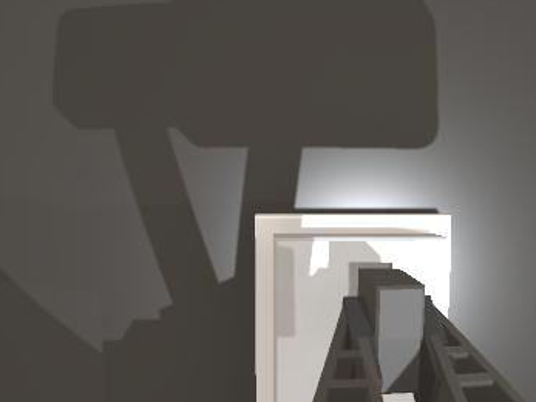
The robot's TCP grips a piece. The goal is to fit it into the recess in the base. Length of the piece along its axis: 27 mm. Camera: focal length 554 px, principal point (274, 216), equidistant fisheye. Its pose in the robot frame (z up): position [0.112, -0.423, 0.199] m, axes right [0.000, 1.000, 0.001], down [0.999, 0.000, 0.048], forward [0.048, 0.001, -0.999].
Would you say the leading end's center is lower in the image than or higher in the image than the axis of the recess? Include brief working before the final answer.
Leading end at (377, 314), recess at (369, 308)
Gap along the axis ≈ 11.5 mm
Pushed straight in, it lands at (369, 305)
Its miss has a component of 3.1 px up in the image
Scale that way ≈ 3.42 px/mm
Offset = 3.1 / 3.42 = 0.9 mm
Answer: higher
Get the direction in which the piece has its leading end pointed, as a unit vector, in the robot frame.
[0.00, 0.00, -1.00]
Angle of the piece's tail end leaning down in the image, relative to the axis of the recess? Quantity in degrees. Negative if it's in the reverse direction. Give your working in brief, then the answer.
Leading end at (377, 314)
20 mm back along its center line: (392, 333)
If it were straight, that would be at (392, 333)
The difference has a component of 0.2 px down in the image
At about 4.18 px/mm, that's 0.2 / 4.18 = 0.0 mm
Its tail end leans asin(0.0 / 20) = 0° that way
Answer: 0
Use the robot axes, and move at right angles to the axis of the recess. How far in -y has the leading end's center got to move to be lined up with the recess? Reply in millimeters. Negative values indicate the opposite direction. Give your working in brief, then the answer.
Move right ≈ 0.0 mm, along [0.00, 1.00, 0.00]
Move down in the image ≈ 0.9 mm, along [1.00, 0.00, 0.00]
y: 0.0 × 1.0 + 0.9 × 0.0 = 0.0 mm
Answer: 0.0
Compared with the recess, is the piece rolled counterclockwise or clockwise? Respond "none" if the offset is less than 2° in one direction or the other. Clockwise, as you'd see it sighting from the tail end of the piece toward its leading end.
none
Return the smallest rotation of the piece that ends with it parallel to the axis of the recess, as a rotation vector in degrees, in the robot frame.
[0, 0, 0]
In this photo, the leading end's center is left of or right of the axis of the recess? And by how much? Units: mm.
0.0 mm
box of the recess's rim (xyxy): [346, 261, 392, 353]
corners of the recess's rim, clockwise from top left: (348, 262), (392, 261), (389, 352), (346, 353)
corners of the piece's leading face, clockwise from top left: (360, 271), (395, 270), (392, 355), (358, 356)
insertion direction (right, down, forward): [0.00, -0.05, 1.00]
